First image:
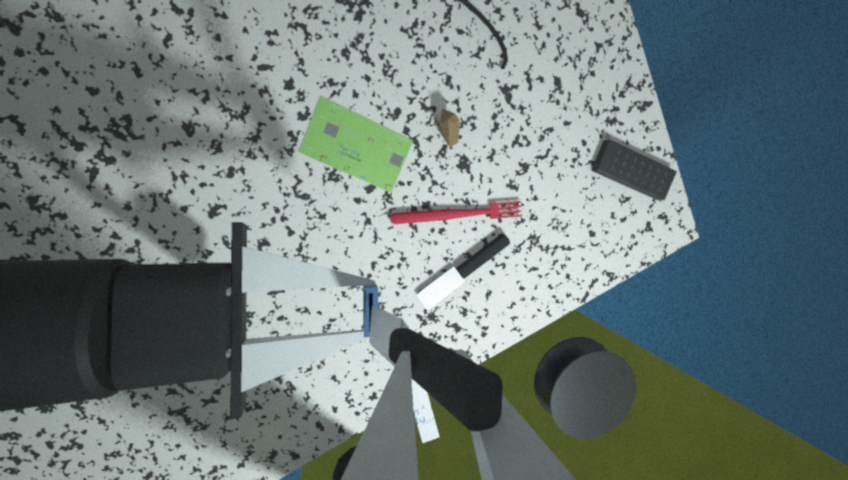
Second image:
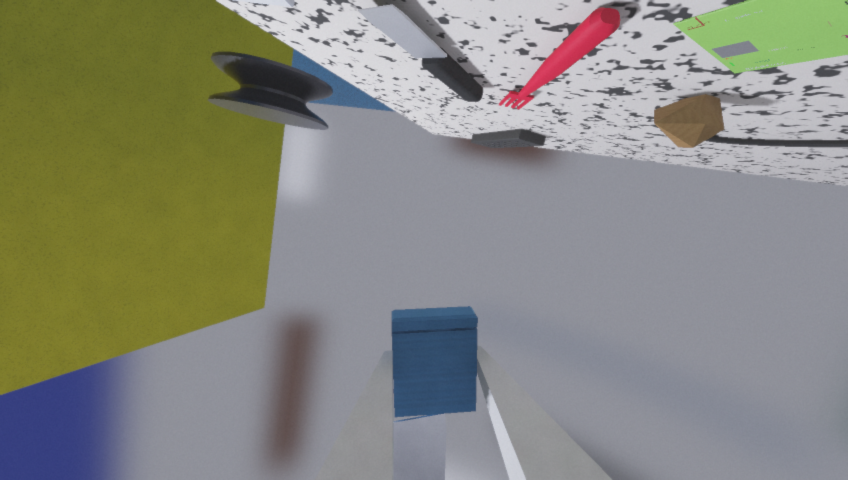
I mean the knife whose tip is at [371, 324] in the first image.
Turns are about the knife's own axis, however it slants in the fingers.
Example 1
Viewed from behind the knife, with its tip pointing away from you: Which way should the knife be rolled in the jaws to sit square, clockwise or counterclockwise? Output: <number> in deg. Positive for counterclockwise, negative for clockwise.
+6
